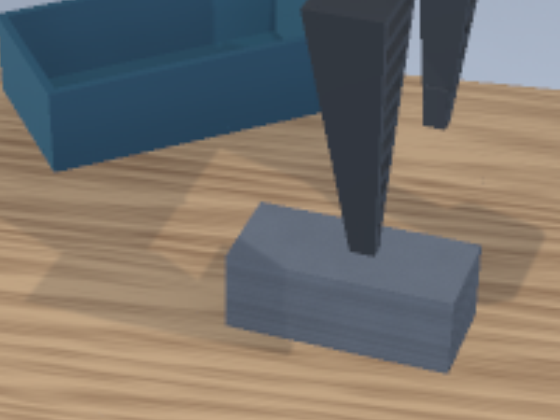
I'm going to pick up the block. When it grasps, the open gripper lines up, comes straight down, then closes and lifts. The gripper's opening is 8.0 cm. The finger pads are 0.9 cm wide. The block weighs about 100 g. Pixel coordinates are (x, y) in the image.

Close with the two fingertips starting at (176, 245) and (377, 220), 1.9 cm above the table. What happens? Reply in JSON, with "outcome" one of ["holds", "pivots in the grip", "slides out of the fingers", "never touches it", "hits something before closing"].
{"outcome": "slides out of the fingers"}
